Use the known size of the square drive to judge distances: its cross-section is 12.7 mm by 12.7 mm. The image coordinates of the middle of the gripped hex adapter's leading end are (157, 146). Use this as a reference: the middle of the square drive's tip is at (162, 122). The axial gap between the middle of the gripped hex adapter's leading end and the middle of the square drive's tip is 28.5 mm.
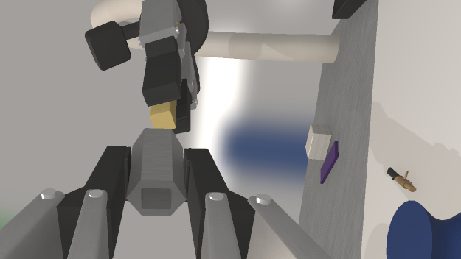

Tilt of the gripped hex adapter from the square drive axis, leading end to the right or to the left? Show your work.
Leading end at (157, 146)
30 mm back along its center line: (156, 187)
If it were straight, that would be at (153, 188)
The difference has a component of 3.2 px to the right
At about 2.24 px/mm, that's 3.2 / 2.24 = 1.4 mm
Its rear end leans asin(1.4 / 30) = 3° that way, so its leading end points to the left
Answer: Left
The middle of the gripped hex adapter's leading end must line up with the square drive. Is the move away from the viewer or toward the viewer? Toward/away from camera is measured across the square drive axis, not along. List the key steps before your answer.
Leading end at (157, 146), square drive at (162, 122)
Gap along the axis ≈ 28.5 mm
Pushed straight on, it lands at (160, 115)
Its miss has a component of 6.3 px toward the viewer
Scale that way ≈ 1.43 px/mm
Offset = 6.3 / 1.43 = 4.4 mm
Answer: Away
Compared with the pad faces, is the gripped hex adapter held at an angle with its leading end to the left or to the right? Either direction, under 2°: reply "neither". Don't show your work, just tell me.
neither
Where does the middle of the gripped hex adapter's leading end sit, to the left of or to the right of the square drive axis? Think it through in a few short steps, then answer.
Leading end at (157, 146), square drive at (162, 122)
Gap along the axis ≈ 28.5 mm
Pushed straight on, it lands at (160, 115)
Its miss has a component of 2.7 px to the left
Scale that way ≈ 1.71 px/mm
Offset = 2.7 / 1.71 = 1.6 mm
Answer: Left
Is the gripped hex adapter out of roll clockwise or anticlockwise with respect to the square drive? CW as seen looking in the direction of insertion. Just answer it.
Clockwise
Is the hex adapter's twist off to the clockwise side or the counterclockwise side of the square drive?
clockwise
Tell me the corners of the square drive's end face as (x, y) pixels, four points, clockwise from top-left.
(149, 115), (170, 110), (176, 128), (155, 132)
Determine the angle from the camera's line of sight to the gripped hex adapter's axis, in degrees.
38°
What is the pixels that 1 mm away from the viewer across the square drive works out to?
1.4
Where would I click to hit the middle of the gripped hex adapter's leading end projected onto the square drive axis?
(159, 152)
